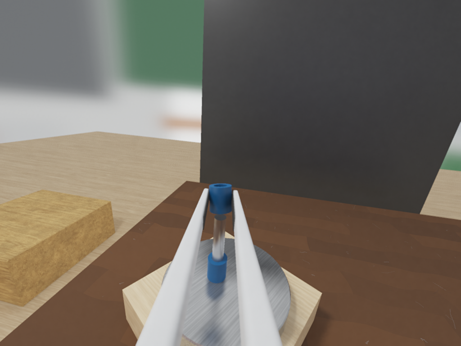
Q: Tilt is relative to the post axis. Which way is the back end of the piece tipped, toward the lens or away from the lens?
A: Away from the lens
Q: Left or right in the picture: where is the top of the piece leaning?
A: Left
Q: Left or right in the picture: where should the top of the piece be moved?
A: Right
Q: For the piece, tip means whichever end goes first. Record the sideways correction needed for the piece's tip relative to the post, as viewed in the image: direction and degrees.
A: Left, 4°
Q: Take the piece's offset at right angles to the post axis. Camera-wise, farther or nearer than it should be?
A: Nearer
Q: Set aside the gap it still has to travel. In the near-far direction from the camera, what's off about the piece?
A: It's too near the camera.
